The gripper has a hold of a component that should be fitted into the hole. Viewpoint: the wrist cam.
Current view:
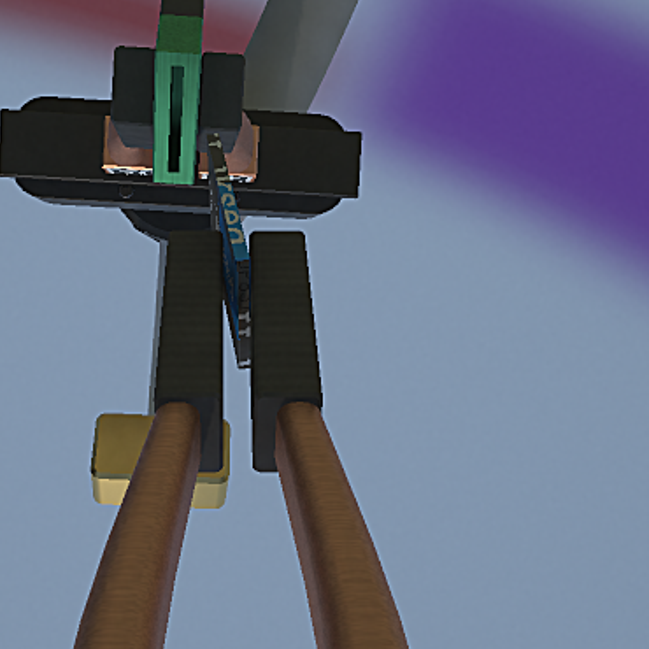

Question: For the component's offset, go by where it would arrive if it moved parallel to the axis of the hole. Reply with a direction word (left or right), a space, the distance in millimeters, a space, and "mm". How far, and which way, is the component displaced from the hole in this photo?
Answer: right 8 mm
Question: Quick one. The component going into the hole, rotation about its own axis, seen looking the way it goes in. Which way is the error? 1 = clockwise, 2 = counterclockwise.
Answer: 2
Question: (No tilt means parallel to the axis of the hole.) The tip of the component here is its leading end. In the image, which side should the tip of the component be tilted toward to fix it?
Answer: Right
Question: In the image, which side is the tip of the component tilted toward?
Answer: Left
